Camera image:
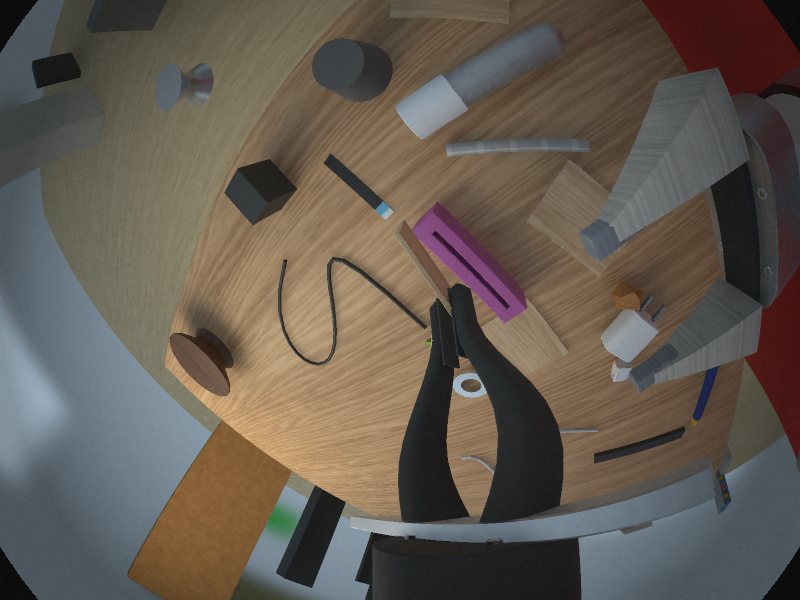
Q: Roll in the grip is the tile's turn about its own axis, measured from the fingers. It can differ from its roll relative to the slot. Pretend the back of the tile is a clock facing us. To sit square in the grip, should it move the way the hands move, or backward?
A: It should move backward, 18°.
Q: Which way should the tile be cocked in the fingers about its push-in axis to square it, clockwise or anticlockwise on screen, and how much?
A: anticlockwise, 18°
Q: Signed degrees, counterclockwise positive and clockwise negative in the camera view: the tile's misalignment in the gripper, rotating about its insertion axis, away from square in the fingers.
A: -18°
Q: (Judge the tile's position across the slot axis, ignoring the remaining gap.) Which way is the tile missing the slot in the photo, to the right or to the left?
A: It's missing it to the left.
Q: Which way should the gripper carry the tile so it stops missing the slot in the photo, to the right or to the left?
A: It should carry it to the right.
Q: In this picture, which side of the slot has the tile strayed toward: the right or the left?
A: It has strayed toward the left.
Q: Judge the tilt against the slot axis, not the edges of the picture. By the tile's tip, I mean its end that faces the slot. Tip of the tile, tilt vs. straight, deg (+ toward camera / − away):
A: -13°
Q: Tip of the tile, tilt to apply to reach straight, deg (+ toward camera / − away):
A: 13°
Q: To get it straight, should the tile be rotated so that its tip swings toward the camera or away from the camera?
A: Toward the camera
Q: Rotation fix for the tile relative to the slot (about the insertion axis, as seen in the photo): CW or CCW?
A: CCW
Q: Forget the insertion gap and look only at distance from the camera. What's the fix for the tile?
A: Move it away from the camera.
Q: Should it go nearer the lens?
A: No
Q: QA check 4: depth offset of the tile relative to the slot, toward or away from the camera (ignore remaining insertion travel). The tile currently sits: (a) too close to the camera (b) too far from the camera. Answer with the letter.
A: a
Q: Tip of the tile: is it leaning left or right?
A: Left.
